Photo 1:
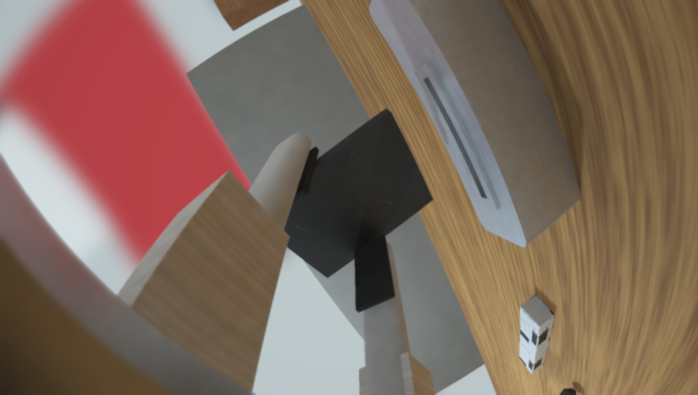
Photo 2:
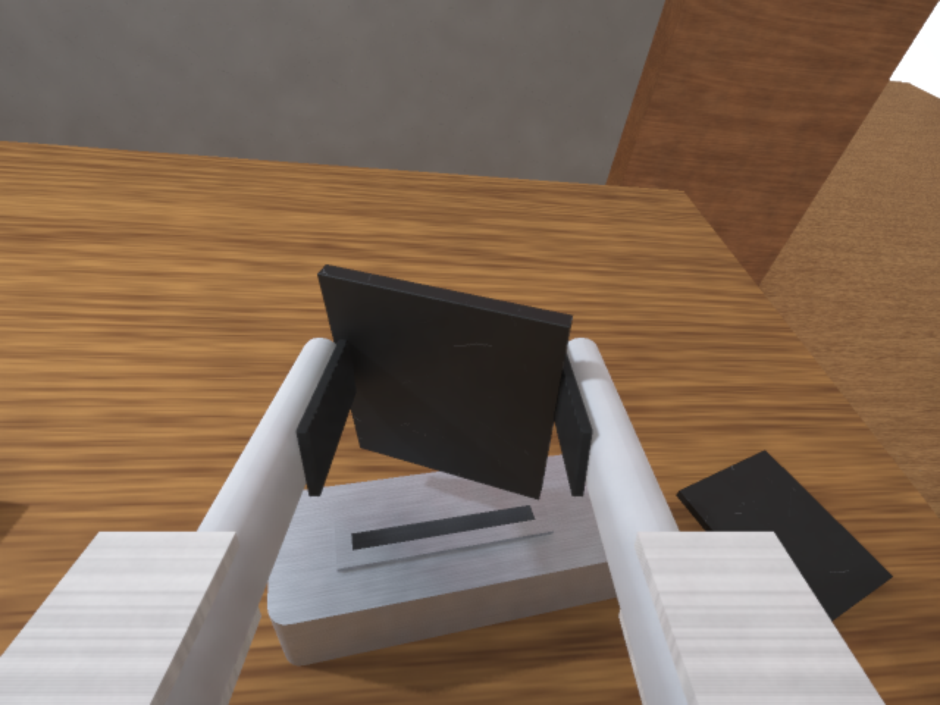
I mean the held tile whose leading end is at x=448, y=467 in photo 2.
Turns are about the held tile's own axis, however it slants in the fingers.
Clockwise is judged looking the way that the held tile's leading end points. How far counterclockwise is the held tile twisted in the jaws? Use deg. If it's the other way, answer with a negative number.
-19

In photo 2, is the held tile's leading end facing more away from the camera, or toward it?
Away

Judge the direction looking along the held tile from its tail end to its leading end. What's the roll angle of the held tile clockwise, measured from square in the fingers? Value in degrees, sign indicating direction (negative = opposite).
19

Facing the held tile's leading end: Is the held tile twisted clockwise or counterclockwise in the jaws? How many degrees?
Counterclockwise, 19°

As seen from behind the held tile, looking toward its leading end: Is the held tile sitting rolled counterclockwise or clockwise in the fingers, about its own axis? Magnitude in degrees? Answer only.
Clockwise, 19°
